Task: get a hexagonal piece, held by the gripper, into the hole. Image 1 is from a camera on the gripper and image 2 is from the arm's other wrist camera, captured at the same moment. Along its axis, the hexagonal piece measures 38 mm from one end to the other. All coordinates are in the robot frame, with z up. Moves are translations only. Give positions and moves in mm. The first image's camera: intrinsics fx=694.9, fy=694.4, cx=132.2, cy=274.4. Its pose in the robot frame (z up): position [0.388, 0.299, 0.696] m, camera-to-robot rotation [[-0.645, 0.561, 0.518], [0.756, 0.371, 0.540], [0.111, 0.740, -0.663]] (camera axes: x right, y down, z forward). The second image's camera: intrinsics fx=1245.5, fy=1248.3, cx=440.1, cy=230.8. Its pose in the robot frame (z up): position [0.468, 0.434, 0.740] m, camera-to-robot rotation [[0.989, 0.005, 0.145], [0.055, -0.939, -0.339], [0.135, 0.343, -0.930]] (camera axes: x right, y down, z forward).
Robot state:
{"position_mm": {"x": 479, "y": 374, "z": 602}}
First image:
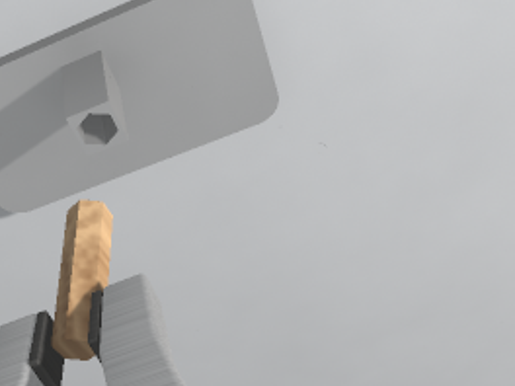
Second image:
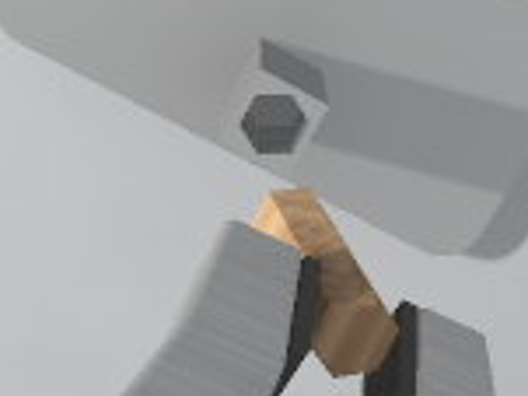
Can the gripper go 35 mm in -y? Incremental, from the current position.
{"x": 0, "y": -35, "z": 0}
